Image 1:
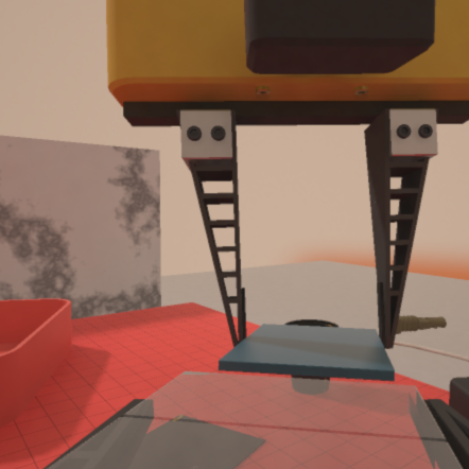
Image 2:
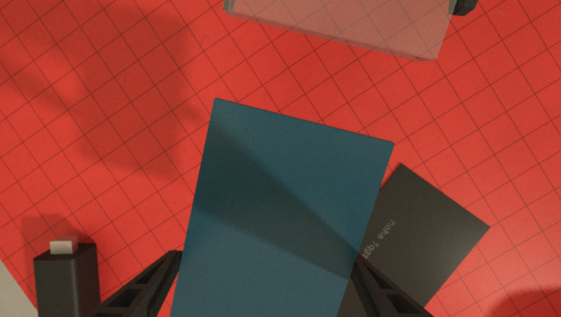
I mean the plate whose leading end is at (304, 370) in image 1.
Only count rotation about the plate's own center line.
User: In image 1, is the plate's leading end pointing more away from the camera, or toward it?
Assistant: Toward
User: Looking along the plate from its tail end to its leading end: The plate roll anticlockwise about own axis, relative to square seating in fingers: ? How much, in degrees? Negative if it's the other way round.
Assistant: 4
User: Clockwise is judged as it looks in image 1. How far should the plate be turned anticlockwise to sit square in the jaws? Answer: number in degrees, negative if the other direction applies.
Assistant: 4
